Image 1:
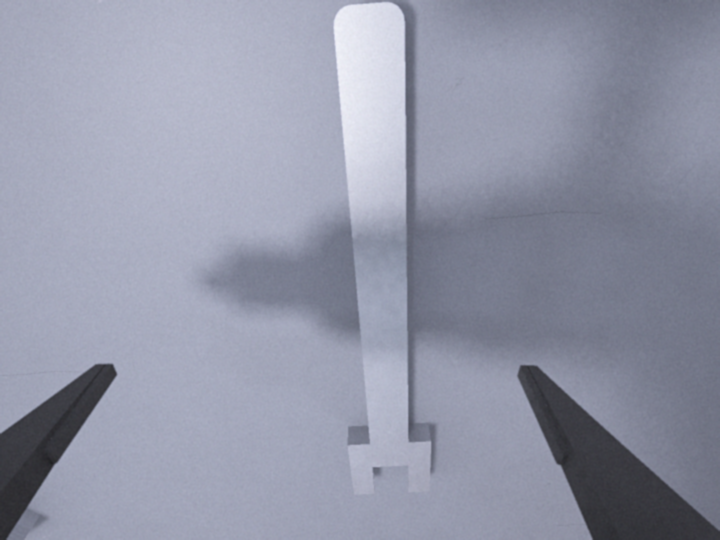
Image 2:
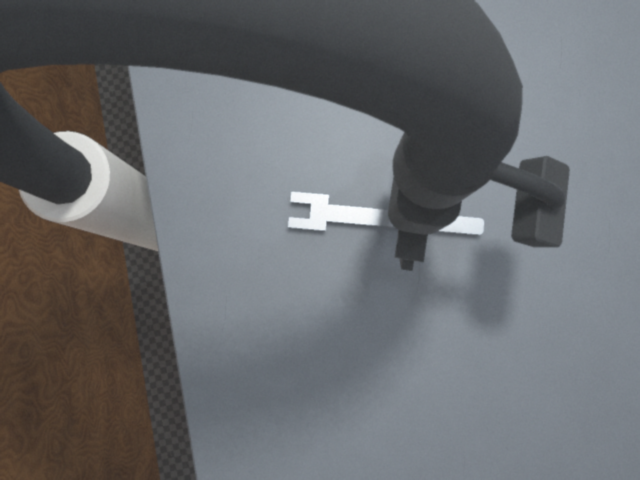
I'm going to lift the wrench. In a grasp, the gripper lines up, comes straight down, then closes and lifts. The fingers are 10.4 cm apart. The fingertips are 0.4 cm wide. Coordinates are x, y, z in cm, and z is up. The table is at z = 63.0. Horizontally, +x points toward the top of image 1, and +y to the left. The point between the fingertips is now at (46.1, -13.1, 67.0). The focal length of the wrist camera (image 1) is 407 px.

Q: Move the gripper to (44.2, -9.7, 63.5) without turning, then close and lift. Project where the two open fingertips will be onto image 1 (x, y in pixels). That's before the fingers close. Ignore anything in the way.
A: (88, 335) and (380, 337)

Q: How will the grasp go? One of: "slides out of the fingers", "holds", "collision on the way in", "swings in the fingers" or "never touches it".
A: collision on the way in

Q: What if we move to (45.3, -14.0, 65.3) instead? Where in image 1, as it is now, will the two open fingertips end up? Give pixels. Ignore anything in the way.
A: (184, 344) and (524, 345)

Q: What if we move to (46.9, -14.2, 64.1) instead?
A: (191, 279) and (527, 281)

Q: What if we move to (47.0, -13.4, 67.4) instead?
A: (109, 351) and (544, 352)

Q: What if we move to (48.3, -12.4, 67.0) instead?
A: (55, 299) and (505, 301)

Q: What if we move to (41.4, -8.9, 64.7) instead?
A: (72, 417) and (357, 417)
